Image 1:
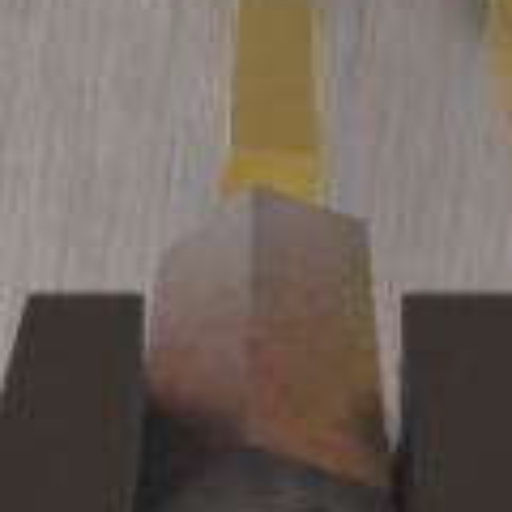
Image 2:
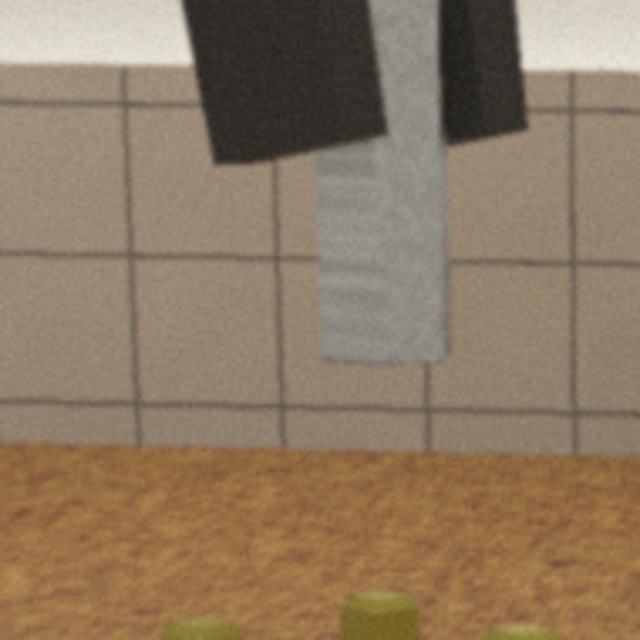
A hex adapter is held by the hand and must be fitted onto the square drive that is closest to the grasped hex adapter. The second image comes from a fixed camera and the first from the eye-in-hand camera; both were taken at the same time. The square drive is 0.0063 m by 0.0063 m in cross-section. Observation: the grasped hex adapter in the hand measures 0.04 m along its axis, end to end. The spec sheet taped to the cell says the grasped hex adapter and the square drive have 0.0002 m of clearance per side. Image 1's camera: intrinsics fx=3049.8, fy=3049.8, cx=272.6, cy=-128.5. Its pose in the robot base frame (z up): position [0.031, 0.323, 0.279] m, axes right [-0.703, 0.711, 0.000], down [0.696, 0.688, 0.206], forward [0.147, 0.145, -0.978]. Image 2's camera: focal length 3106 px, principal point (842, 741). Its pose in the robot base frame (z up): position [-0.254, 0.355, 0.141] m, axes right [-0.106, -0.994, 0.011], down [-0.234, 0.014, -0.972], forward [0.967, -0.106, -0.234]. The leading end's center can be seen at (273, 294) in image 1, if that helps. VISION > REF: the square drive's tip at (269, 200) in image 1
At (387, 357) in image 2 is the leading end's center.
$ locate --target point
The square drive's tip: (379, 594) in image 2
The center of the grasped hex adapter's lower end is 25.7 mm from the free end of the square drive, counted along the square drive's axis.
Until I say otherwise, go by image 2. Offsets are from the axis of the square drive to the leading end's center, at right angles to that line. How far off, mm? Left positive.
-1 mm

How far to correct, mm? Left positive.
1 mm

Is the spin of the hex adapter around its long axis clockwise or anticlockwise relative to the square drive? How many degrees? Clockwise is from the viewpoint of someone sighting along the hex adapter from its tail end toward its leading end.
anticlockwise, 16°

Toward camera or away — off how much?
2 mm toward the camera.
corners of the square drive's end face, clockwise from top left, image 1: (236, 160), (311, 168), (302, 239), (227, 231)
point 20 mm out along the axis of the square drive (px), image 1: (269, 299)
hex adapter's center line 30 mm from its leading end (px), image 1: (273, 496)
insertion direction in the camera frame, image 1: [0.00, -0.21, 0.98]
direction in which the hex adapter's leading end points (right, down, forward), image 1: [0.00, -0.21, 0.98]
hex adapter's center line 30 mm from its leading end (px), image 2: (380, 65)
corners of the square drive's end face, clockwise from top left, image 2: (345, 594), (384, 588), (413, 595), (374, 601)
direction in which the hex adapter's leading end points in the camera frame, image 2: [-0.01, 0.97, 0.23]
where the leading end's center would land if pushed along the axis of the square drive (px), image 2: (392, 598)
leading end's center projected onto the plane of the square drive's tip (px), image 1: (273, 167)
